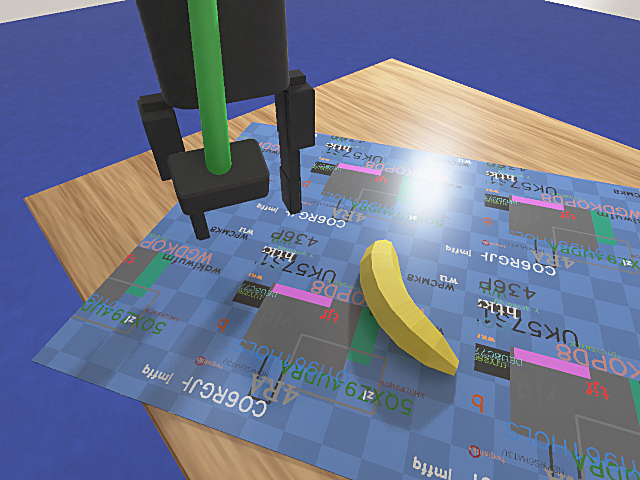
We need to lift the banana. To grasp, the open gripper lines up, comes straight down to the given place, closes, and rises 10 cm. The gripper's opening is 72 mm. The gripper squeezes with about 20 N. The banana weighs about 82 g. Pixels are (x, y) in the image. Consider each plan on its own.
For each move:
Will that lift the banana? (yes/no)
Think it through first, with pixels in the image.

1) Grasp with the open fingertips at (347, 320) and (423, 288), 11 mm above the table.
Way in: clear.
The fingers overlap it by 19 mm from their tips.
Width at the pads: 38 mm
Once gripped, the pads press on it about 5° from head-on.
Weight: about 82 g
Center of mass: (394, 297), 6 mm horizontally from the middle of where it's gripped
The pads can hold that.
Answer: yes

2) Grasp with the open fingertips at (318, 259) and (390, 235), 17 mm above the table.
Way in: clear.
The fingers overlap it by 9 mm from their tips.
They meet a corner or a slope.
That's too steep for friction to hold.
Answer: no

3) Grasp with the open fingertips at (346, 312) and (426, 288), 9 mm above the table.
Way in: clear.
The fingers overlap it by 22 mm from their tips.
Width at the pads: 37 mm
Once gripped, the pads press on it about 5° from head-on.
Weight: about 82 g
Center of mass: (394, 297), 6 mm horizontally from the middle of where it's gripped
The pads can hold that.
Answer: yes

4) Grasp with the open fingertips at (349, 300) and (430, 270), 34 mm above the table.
Way in: clear.
Between the pads: nothing. They close 3 mm short of it.
Answer: no
